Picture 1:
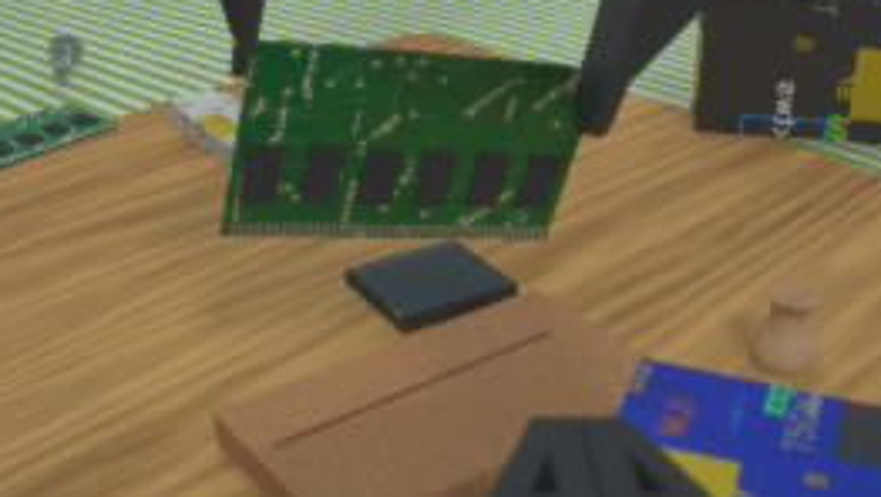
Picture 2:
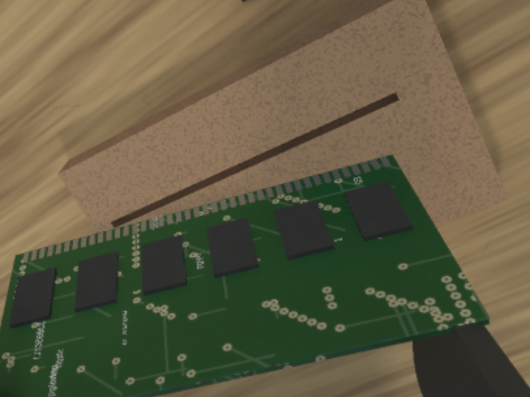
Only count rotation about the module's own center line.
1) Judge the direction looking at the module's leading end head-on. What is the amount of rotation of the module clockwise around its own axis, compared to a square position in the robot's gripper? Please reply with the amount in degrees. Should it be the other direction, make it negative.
13.7
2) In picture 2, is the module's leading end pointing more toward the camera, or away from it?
Away
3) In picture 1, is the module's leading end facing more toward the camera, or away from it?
Away
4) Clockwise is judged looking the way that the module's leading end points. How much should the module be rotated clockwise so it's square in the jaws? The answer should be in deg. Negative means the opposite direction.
13.7
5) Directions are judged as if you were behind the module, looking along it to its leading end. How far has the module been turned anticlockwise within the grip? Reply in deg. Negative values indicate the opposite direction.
13.7
